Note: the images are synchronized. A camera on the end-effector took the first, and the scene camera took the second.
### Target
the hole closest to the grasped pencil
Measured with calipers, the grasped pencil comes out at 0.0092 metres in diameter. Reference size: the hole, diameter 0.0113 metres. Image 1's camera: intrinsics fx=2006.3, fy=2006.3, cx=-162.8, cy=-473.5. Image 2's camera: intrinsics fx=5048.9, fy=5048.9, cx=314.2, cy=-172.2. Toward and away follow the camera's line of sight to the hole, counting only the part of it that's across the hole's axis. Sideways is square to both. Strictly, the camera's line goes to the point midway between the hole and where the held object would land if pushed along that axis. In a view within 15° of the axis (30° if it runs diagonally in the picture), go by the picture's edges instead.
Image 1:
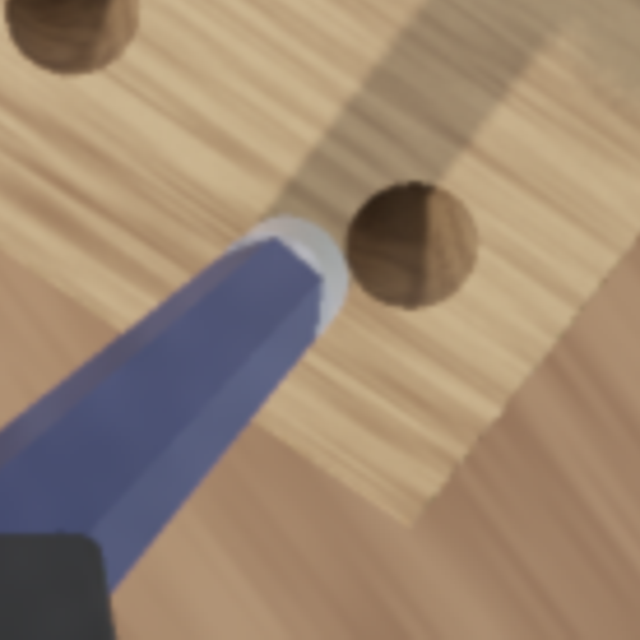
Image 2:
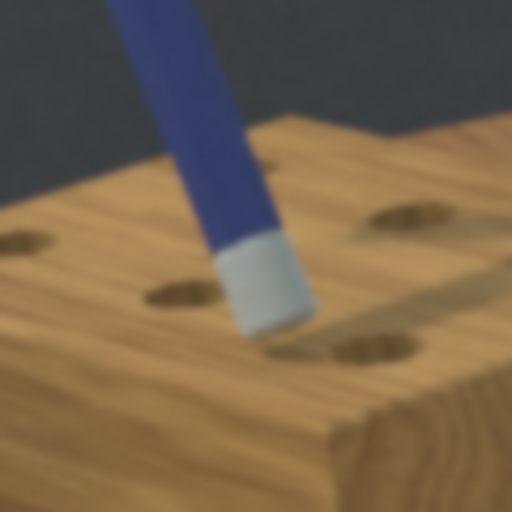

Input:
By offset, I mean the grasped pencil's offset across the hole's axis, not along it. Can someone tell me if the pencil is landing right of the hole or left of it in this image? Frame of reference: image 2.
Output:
It's landing left of it.
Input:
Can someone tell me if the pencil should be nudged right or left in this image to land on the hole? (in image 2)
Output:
It should be nudged right.
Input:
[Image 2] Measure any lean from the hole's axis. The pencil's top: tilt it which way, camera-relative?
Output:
Toward the camera.
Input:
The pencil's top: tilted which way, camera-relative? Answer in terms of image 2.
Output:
Away from the camera.
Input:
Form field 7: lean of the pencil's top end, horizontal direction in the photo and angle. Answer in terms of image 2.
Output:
Left, 16°
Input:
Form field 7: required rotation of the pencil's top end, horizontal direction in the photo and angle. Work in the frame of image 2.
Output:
Right, 16°
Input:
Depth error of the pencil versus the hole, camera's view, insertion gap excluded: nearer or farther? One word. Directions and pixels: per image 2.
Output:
farther
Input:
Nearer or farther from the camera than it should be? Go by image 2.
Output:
farther
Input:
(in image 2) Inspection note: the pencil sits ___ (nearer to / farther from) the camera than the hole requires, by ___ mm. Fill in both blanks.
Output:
Farther from, 2.2 mm
